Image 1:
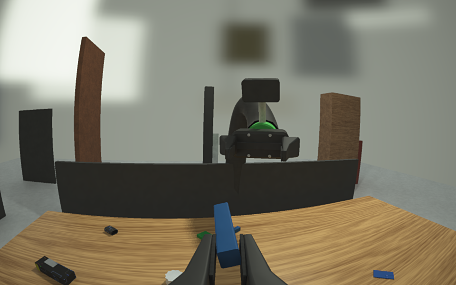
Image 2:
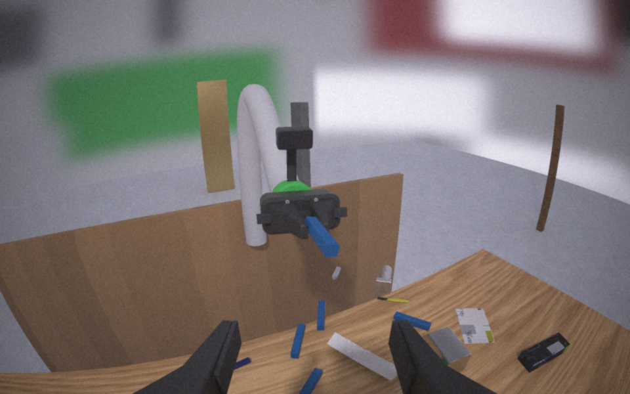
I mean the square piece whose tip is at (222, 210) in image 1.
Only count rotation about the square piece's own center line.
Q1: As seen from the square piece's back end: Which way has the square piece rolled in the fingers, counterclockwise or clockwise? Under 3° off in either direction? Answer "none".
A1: Counterclockwise
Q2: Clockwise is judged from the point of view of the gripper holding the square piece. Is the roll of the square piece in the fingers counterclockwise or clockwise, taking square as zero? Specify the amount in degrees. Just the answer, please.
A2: Counterclockwise, 12°
